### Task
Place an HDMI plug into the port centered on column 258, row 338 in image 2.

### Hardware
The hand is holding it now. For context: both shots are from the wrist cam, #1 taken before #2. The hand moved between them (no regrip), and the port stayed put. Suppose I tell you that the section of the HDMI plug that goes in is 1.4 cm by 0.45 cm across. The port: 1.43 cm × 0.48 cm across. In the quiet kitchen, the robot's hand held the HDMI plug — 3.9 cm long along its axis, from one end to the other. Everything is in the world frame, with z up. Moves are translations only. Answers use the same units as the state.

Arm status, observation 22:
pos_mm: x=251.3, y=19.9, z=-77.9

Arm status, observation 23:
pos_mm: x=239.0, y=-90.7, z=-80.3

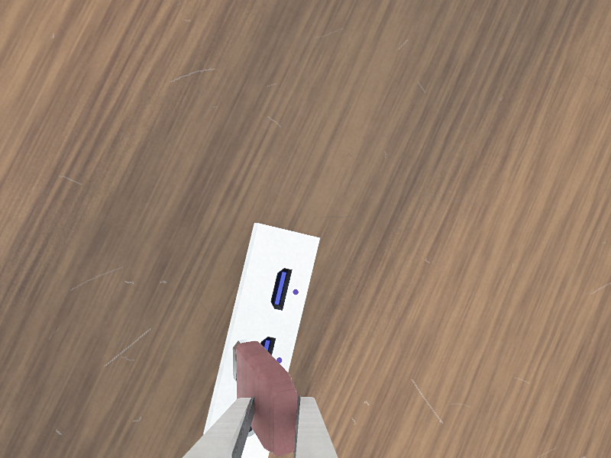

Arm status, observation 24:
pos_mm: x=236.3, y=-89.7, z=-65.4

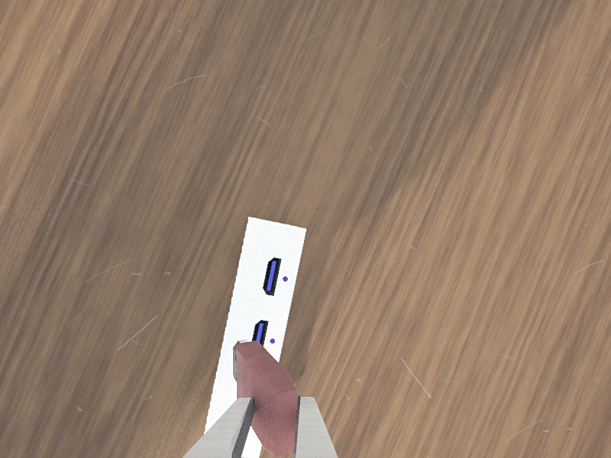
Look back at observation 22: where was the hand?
x=251.3, y=19.9, z=-77.9
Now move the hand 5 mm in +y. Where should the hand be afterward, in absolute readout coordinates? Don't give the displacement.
x=236.3, y=-84.7, z=-65.4
